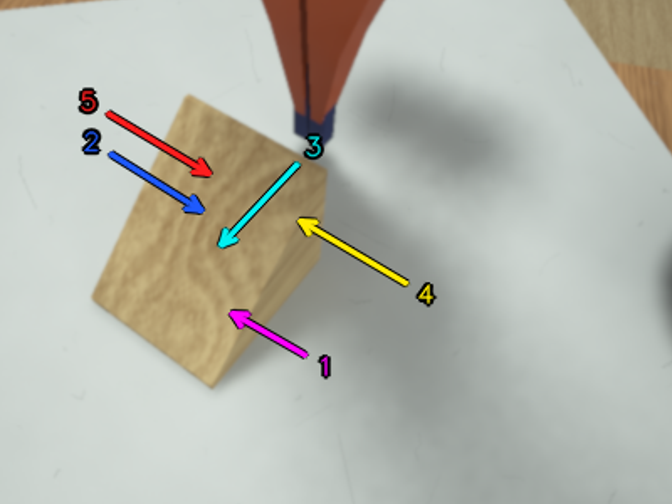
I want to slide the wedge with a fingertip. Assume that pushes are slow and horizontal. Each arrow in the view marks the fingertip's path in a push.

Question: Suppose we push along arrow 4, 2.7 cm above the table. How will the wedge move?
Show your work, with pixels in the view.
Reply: The push goes from [406, 283] to [300, 221].
In the view, it goes mostly left.
The center of mass is at [220, 235]. Projected to the push's height, it's at [217, 217].
The push's line passes above the center of mass.
Pushing left, above the center of mass, turns it counterclockwise.
Answer: It slides, and turns counterclockwise by about 10° (seen from above).
